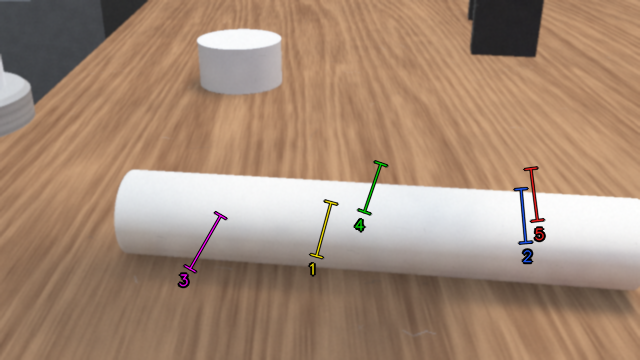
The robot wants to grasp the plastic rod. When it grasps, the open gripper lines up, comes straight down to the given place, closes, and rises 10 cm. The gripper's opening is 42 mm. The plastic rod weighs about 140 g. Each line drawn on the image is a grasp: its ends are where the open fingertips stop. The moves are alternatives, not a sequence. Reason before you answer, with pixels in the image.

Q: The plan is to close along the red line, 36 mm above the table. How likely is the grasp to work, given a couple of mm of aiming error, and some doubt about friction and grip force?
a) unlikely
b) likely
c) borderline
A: Open fingertips: (537, 220) and (530, 168)
Way in: clear.
Between the pads: nothing. They close 3 mm short of it.
Answer: a

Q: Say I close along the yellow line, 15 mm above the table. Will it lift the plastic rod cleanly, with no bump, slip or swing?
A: Open fingertips: (316, 256) and (331, 202)
Way in: clear.
The fingers overlap it by 18 mm from their tips.
Width at the pads: 32 mm
Once gripped, the pads press on it head-on.
Weight: about 140 g
Center of mass: (371, 227), 18 mm horizontally from the middle of where it's gripped
The pads can hold that.
Answer: Yes.

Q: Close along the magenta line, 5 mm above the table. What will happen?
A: Open fingertips: (190, 268) and (220, 215)
Way in: clear.
The fingers overlap it by 28 mm from their tips.
Width at the pads: 32 mm
Once gripped, the pads press on it head-on.
Weight: about 140 g
Center of mass: (371, 227), 65 mm horizontally from the middle of where it's gripped
The pads can hold that.
Answer: It's held firmly, and lifts cleanly.
